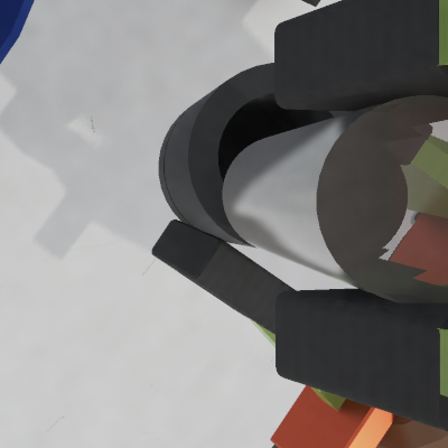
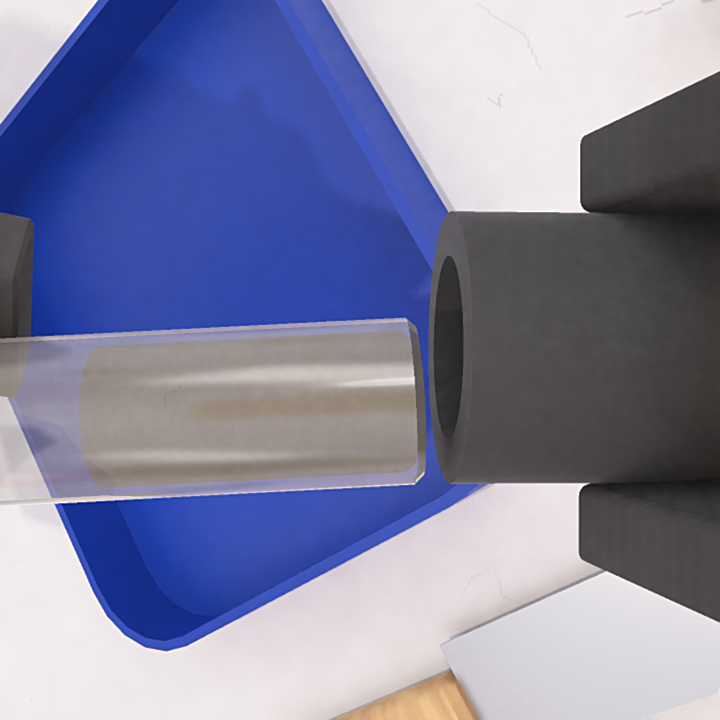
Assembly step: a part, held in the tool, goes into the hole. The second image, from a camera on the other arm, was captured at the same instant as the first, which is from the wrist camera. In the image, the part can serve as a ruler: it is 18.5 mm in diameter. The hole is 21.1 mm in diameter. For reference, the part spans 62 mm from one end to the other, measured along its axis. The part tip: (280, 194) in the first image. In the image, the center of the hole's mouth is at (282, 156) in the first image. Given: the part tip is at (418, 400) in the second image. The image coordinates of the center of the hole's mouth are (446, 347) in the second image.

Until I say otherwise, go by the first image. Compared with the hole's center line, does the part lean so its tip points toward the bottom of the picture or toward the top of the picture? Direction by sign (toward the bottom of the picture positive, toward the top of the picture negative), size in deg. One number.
-1

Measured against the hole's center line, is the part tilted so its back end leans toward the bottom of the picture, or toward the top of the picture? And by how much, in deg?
down, 1°

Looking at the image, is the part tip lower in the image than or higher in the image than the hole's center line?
lower

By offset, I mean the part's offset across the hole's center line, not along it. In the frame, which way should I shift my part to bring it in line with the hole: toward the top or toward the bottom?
top

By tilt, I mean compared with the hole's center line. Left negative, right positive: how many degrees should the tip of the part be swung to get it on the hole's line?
-4°
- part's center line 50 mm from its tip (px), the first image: (379, 198)
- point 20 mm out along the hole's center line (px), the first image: (321, 148)
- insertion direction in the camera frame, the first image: [0.01, -0.01, 1.00]
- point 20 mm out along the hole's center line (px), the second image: (271, 347)
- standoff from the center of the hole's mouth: 0.0036 m
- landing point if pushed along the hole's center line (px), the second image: (449, 400)
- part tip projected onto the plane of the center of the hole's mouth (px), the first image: (274, 194)

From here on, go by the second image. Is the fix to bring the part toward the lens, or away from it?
Away from the lens, 2.2 mm.

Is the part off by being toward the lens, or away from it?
Toward the lens, 2.2 mm.
